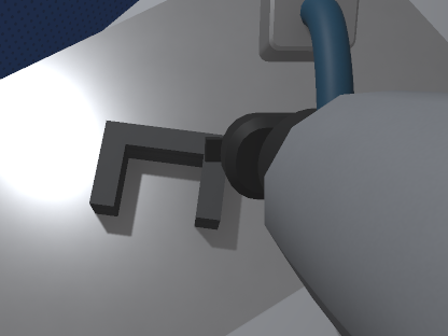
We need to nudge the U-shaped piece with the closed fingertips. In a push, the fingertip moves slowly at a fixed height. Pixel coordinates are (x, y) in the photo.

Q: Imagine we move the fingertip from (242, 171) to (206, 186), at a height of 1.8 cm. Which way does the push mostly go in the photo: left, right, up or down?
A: left

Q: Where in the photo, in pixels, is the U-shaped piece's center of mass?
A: (163, 166)

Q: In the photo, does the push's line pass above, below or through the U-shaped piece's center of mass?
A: Below it

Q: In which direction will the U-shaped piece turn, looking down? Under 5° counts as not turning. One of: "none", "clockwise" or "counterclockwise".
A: clockwise
